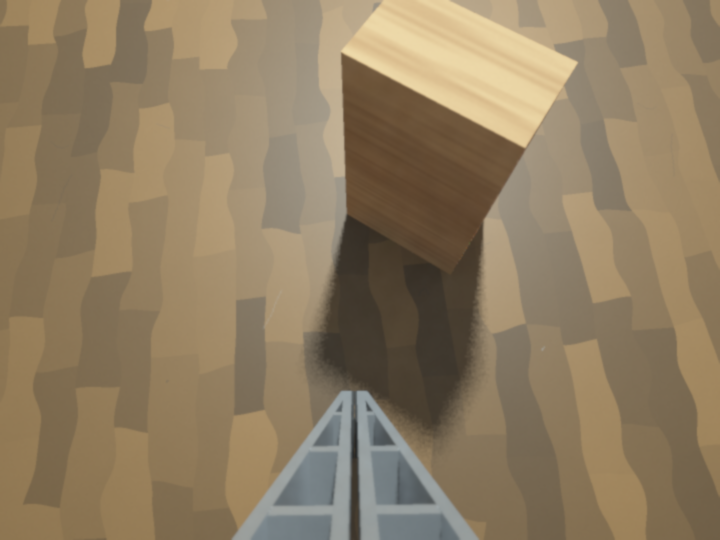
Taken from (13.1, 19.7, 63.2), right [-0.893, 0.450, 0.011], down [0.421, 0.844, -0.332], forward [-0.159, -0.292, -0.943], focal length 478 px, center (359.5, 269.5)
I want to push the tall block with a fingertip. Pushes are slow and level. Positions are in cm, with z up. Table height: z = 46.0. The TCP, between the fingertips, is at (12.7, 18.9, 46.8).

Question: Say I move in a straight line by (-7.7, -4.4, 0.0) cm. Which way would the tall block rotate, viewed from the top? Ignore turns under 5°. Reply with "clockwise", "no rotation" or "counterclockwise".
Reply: counterclockwise

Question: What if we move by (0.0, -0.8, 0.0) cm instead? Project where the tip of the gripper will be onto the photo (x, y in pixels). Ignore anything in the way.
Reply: (343, 384)

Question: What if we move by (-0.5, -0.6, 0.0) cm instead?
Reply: (360, 383)

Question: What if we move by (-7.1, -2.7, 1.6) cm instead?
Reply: (506, 233)

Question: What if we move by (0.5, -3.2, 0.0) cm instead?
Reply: (299, 330)
